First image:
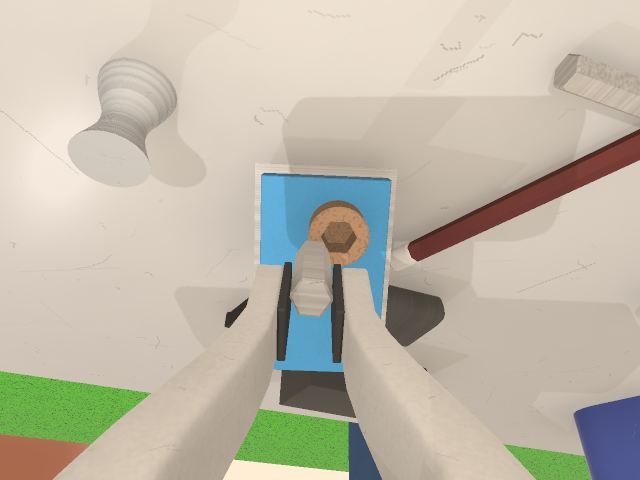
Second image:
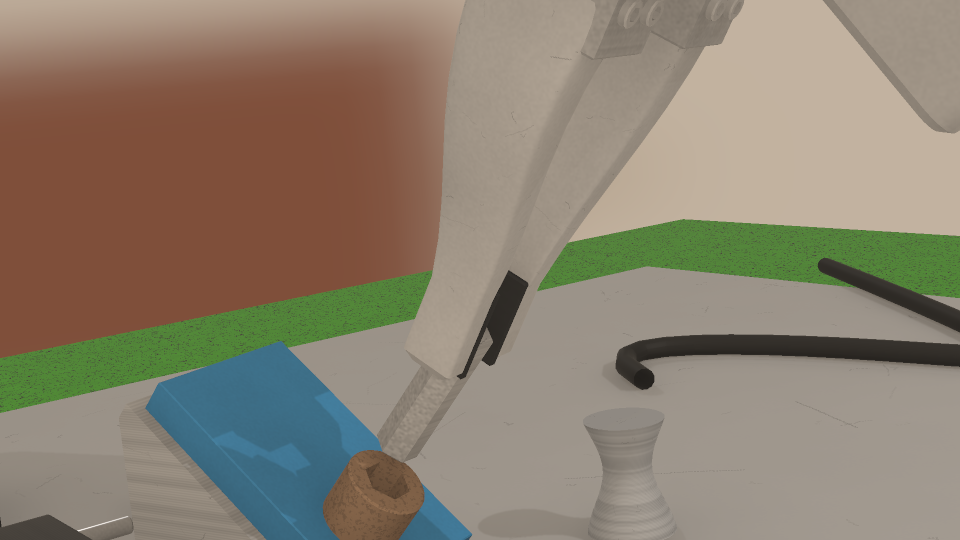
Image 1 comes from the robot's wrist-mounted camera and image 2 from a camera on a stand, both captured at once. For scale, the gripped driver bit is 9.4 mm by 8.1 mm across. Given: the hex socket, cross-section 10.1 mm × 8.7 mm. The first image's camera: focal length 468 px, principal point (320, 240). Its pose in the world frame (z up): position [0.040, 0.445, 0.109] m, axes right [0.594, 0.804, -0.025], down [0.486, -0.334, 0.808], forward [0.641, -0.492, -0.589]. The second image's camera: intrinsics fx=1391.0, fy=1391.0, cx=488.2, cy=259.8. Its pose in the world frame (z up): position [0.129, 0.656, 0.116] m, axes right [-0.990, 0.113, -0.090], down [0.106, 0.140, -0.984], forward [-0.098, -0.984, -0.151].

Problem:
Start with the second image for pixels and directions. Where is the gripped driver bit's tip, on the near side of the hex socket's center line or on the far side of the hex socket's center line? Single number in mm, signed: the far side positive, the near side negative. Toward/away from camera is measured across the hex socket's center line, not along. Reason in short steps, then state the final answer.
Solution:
The second image: leading end at (395, 447), hex socket at (387, 480)
The first image: leading end at (313, 254), hex socket at (338, 237)
Let g be the gap along the axis, d the offset away from the second image's camera, and s the offset to the right in the second image
s ≈ -2.3 mm
In the second image it looks 6.4 mm out along the axis: 0.8 g + 0.61 d = 6.4
In the first image it looks -7.9 mm across the axis (right is positive): -1.0 d - 0.09 s = -7.9
Solving: g = 1.8 mm, d = 8.1 mm
So: 8.1

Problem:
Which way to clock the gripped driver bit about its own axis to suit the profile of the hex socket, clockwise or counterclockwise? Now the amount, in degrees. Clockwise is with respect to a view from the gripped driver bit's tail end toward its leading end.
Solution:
4° counterclockwise

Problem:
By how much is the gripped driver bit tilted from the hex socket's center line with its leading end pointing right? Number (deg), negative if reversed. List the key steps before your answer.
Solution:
Leading end at (395, 447)
10 mm back along its center line: (417, 413)
If it were straight, that would be at (417, 413)
The difference has a component of 0.2 px left
At about 4.96 px/mm, that's 0.2 / 4.96 = 0.0 mm
Its tail end leans asin(0.0 / 10) = 0° that way
So: 0

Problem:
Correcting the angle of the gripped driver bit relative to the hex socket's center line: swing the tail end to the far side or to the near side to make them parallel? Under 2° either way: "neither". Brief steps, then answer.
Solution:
Leading end at (395, 447)
10 mm back along its center line: (417, 413)
If it were straight, that would be at (417, 413)
The difference has a component of 0.0 px to the far side
At about 2.82 px/mm, that's 0.0 / 2.82 = 0.0 mm
Its tail end leans asin(0.0 / 10) = 0° that way
So: neither
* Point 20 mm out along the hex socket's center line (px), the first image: (342, 256)
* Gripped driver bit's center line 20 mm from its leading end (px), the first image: (312, 277)
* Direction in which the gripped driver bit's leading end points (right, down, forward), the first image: [0.00, -0.23, 0.97]
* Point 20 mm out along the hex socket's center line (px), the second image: (433, 410)
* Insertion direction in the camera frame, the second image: [-0.48, 0.75, 0.46]
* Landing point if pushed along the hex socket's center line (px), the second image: (391, 453)
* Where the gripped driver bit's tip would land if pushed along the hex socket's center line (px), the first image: (313, 253)
